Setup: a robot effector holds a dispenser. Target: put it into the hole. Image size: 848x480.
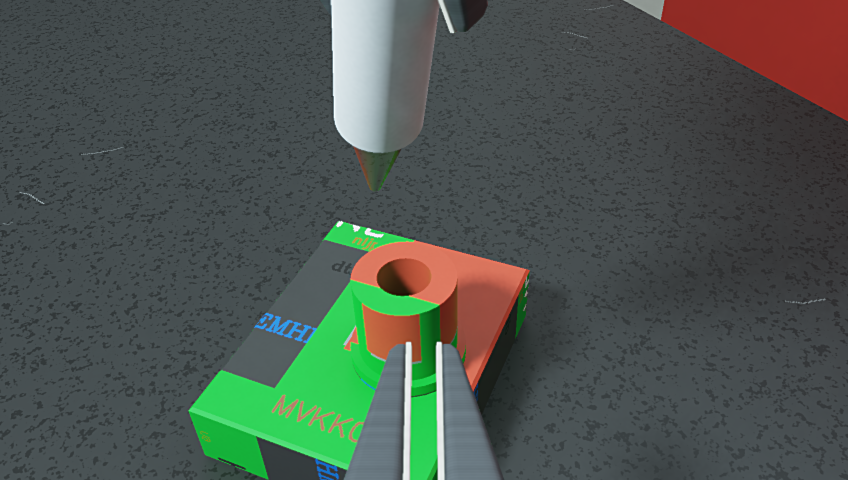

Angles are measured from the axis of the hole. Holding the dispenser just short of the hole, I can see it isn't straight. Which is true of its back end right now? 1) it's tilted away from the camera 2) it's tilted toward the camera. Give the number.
2
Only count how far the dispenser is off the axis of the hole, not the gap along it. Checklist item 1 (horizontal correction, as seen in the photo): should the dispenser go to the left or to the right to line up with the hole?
Right
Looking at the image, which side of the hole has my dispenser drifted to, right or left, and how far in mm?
Left, 4.4 mm
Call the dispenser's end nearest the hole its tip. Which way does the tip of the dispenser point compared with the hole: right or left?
Left
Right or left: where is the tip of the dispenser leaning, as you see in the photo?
left
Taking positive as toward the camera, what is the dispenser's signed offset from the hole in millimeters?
+3.7 mm
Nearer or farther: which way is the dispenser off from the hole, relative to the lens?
Nearer
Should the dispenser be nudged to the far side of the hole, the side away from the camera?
Yes
